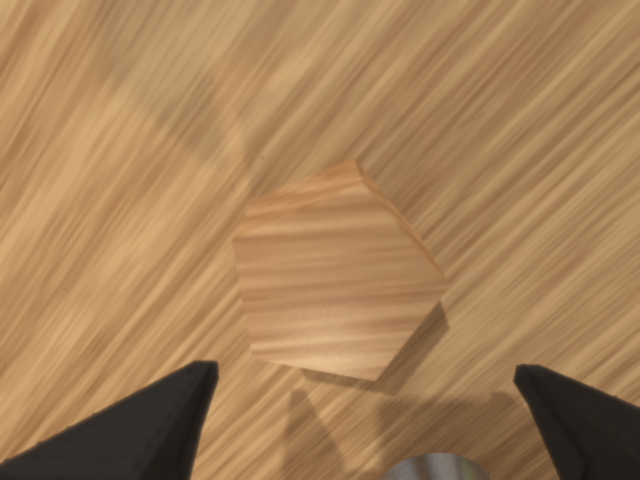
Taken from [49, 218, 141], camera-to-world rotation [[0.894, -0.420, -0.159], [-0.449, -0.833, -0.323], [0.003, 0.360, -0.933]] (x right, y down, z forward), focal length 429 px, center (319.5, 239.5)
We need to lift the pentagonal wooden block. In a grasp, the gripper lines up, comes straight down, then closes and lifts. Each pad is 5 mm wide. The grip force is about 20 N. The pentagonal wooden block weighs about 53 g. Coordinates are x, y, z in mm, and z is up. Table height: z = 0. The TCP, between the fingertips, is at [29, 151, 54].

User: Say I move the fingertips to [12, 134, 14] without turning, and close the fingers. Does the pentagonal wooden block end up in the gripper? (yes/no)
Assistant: no

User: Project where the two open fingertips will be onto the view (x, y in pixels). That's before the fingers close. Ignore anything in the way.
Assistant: [227, 350] and [434, 353]

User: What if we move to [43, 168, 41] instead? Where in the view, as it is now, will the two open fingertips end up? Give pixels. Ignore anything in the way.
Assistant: [241, 271] and [523, 275]
